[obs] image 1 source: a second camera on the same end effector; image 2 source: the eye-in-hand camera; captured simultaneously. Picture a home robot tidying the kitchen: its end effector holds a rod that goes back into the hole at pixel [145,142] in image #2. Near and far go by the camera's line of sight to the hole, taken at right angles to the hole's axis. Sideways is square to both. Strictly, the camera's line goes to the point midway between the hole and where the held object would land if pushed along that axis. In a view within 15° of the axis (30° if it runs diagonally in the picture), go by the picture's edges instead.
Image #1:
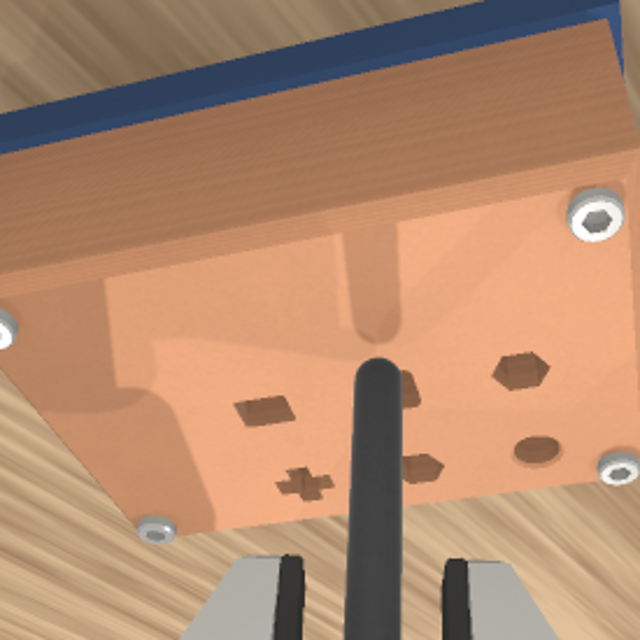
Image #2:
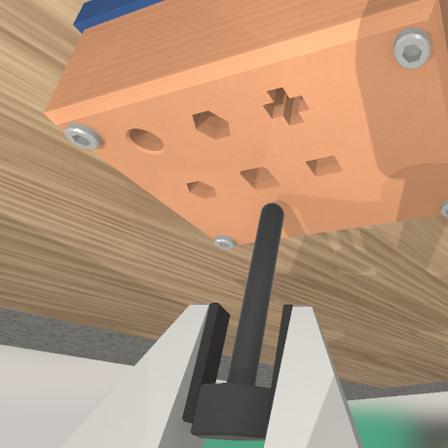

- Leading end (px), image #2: (274, 205)
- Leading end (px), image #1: (378, 363)
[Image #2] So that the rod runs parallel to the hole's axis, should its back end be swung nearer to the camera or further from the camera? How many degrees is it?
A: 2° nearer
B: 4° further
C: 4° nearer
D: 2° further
D
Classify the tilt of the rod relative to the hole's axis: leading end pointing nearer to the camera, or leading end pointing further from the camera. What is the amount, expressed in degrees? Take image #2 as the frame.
2° further
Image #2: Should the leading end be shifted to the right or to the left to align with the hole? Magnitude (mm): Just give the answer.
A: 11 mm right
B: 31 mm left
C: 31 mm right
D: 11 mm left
B
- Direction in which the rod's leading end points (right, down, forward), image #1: [0.01, -0.81, 0.58]
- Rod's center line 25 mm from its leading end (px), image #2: (258, 288)
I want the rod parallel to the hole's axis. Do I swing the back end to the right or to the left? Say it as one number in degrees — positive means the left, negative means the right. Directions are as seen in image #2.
-1
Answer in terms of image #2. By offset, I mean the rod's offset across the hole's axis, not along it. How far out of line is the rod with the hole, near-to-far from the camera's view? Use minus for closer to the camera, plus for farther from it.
+6 mm
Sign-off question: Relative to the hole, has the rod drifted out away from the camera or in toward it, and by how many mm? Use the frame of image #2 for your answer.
Out away from the camera, 6 mm
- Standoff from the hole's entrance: 2 mm
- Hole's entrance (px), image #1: (537, 452)
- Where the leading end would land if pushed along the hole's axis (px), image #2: (275, 198)
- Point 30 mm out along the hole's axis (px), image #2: (105, 260)
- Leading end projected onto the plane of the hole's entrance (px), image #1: (379, 350)
